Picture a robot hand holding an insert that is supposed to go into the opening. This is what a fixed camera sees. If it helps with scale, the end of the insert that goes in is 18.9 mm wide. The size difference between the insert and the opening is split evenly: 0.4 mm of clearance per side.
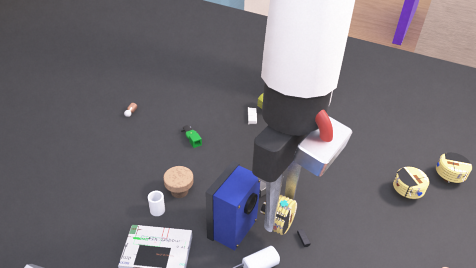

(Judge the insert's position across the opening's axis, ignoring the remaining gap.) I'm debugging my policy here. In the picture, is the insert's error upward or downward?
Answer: Upward
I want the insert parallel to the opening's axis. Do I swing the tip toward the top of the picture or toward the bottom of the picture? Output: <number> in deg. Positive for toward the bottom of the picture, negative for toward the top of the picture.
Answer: -2
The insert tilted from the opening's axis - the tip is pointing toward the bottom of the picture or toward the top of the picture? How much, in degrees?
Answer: 2° down
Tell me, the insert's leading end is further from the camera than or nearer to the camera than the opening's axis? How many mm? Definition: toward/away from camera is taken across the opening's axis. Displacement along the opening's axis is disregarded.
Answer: Hard to tell from this view: somewhere between 2.0 mm further and 23.0 mm further. I'd look again from closer, or from another side.
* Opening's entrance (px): [252, 204]
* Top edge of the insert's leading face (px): [266, 200]
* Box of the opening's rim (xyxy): [248, 197, 255, 211]
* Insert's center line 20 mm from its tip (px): [276, 212]
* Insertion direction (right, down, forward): [-0.86, -0.36, 0.37]
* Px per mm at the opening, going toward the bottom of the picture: 0.7
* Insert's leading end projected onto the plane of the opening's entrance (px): [255, 203]
